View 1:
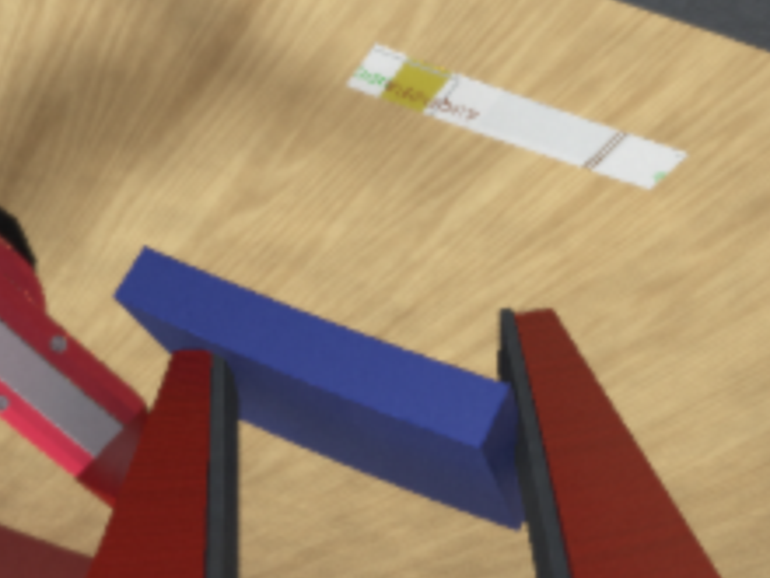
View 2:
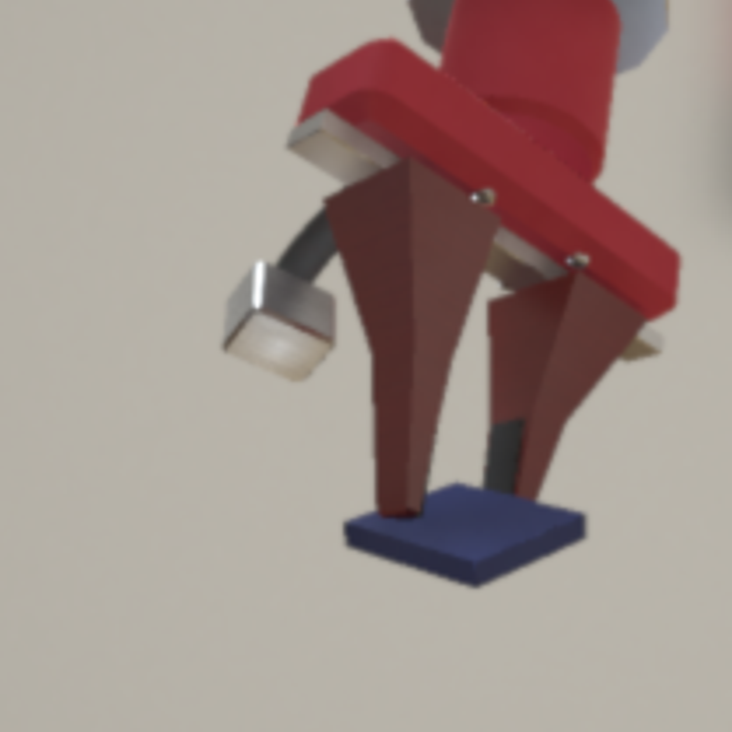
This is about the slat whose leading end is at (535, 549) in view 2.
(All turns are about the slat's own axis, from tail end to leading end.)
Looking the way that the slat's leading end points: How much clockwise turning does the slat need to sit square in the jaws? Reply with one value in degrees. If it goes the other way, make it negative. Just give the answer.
-32
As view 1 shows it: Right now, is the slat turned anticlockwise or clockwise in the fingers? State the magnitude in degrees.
32° clockwise
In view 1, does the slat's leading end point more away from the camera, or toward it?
away
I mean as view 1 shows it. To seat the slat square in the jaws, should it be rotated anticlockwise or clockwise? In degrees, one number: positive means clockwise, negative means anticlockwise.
-32
